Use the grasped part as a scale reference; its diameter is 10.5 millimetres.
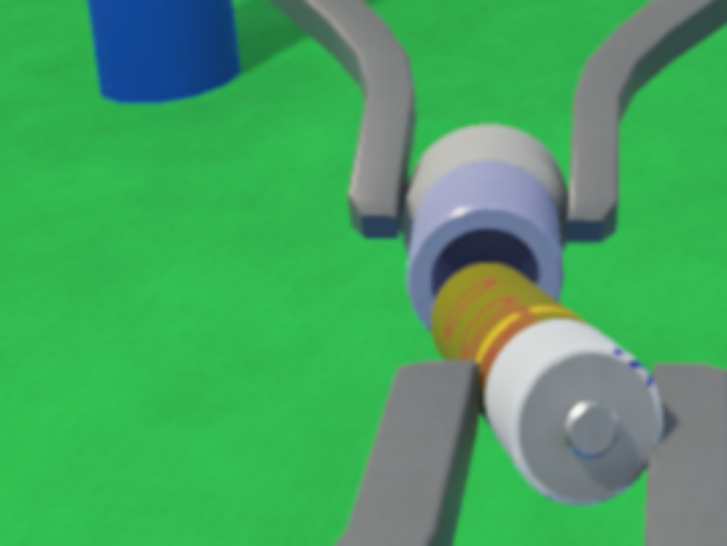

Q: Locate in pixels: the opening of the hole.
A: [485, 279]
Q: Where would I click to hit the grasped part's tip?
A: [485, 318]
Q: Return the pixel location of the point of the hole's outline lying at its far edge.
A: [485, 330]
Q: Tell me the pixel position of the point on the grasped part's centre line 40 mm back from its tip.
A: [575, 412]
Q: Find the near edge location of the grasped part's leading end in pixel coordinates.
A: [483, 265]
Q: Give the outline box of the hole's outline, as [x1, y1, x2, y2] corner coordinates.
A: [430, 228, 540, 330]
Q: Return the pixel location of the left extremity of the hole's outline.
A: [430, 281]
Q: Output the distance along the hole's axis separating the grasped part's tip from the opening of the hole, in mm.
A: 15.4 mm
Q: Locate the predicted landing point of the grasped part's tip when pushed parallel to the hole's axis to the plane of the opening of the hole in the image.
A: [485, 254]
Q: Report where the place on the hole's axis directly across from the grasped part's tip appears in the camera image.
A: [484, 346]
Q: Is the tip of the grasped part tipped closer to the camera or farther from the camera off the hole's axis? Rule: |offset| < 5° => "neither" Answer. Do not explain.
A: farther
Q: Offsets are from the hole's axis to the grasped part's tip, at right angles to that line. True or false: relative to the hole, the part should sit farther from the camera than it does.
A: True
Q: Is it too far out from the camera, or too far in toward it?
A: Too far in toward the camera, 2.9 mm.
